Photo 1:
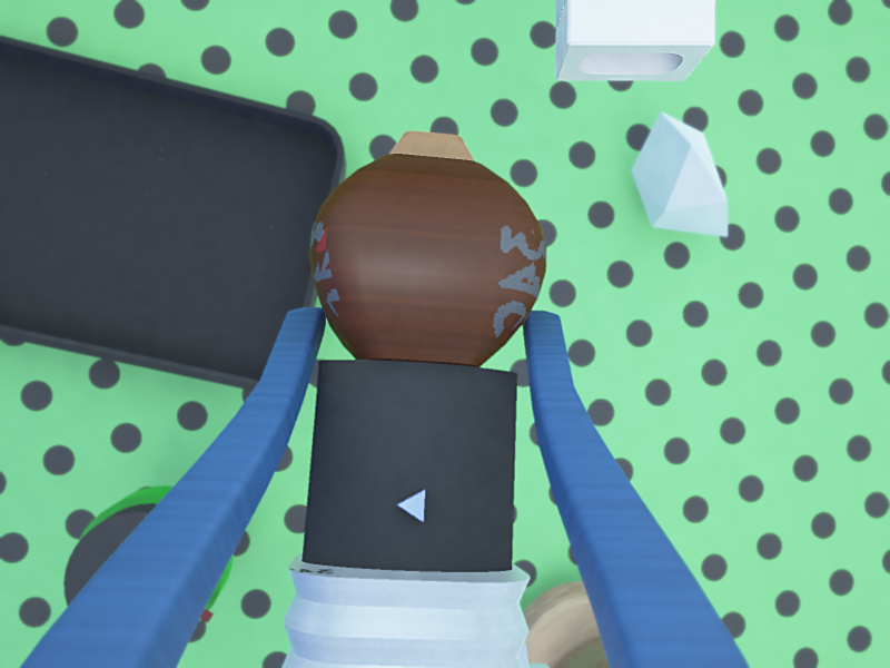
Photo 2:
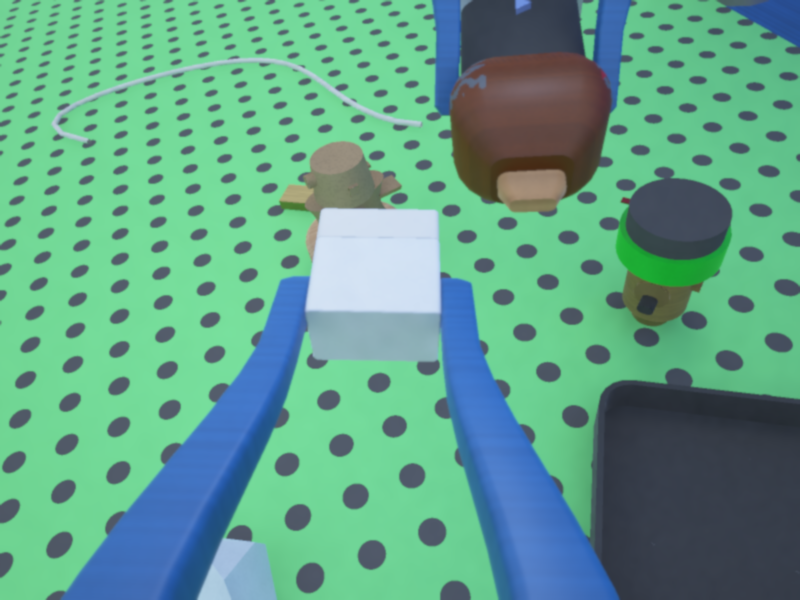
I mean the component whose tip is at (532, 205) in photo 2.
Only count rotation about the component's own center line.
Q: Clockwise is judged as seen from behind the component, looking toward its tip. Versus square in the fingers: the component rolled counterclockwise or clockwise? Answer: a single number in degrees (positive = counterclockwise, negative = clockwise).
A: -7
